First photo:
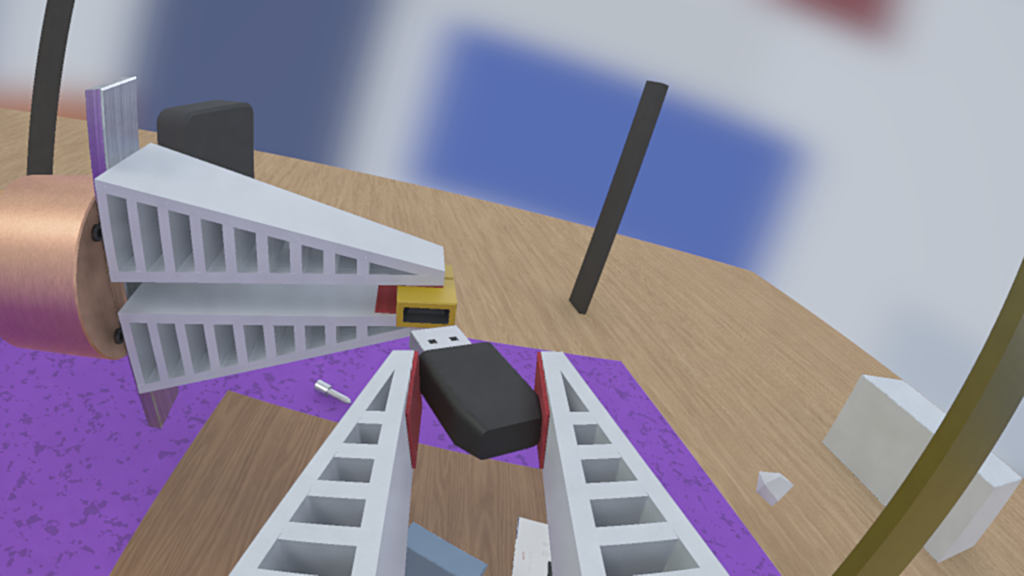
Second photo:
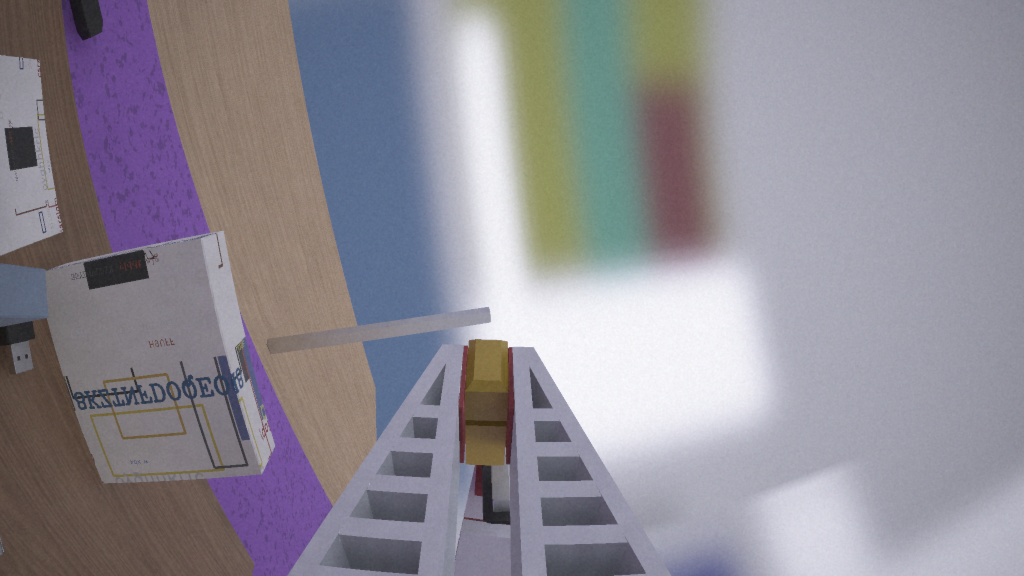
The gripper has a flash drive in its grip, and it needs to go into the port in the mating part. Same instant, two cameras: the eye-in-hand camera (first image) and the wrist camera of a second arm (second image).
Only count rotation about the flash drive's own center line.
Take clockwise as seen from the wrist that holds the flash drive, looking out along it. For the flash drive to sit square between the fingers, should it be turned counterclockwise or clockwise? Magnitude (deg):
9 degrees counterclockwise

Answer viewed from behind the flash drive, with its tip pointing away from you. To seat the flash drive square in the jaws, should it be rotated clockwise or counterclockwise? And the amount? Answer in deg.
9 degrees counterclockwise

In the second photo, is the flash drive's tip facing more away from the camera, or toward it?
Toward

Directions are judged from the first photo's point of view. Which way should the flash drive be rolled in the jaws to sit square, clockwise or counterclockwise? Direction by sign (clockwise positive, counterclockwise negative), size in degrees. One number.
-9

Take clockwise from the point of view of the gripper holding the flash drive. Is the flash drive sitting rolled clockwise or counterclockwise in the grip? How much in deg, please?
9 degrees clockwise
